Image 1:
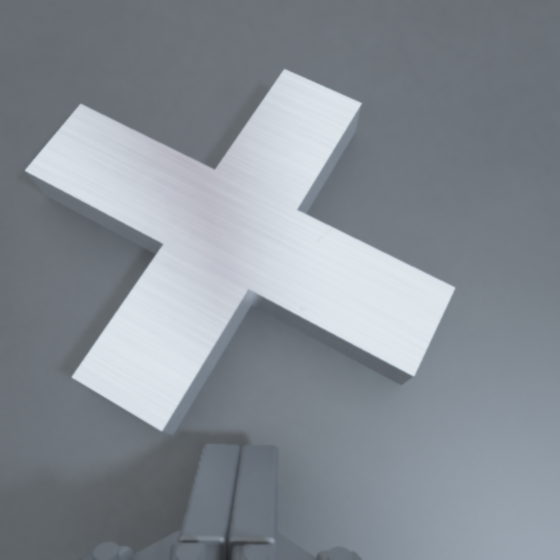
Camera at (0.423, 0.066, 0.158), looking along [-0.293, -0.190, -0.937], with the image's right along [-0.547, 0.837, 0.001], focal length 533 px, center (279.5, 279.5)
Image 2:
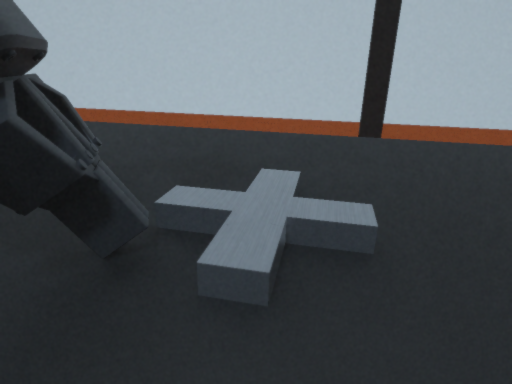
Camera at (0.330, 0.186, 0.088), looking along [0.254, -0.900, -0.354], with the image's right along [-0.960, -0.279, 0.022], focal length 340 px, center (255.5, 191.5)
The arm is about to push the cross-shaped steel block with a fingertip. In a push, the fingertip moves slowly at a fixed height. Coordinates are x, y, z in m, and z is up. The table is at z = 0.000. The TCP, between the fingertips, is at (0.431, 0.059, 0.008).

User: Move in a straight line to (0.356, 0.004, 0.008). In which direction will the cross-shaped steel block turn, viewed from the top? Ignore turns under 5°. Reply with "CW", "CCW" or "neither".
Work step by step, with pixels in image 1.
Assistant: The push goes from (241, 489) to (231, 181).
In image 1, it goes mostly up.
The center of mass is at (233, 237).
The push's line passes through the center of mass.
Pushing up, through the center of mass, slides it with almost no turn.
Answer: neither
